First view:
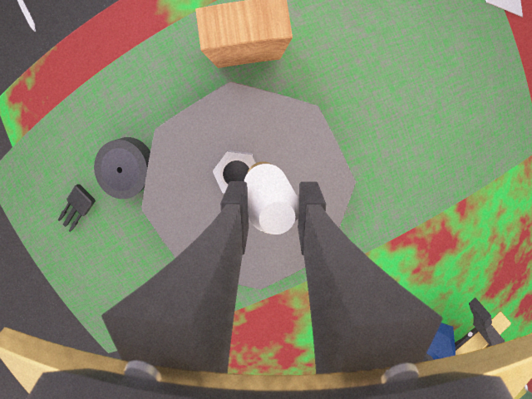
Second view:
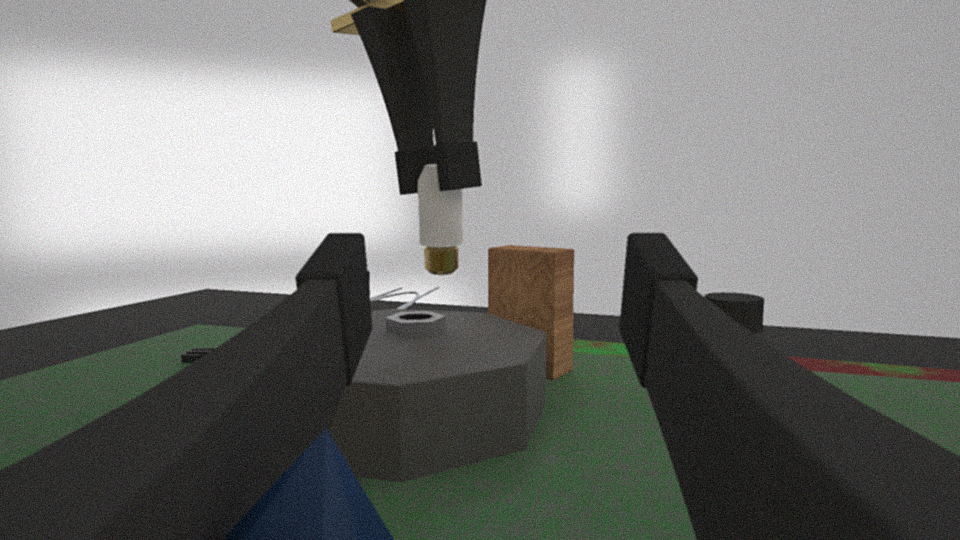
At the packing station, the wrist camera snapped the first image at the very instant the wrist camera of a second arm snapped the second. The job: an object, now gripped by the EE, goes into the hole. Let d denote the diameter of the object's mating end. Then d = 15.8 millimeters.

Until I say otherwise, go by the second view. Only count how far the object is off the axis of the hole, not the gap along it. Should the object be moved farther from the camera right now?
Yes

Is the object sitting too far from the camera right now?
No

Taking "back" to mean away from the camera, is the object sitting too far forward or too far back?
too far forward

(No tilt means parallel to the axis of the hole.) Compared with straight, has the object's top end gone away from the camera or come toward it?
Toward

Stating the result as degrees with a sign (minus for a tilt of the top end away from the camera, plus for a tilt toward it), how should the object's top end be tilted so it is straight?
-6.8°

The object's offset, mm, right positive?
12.5 mm
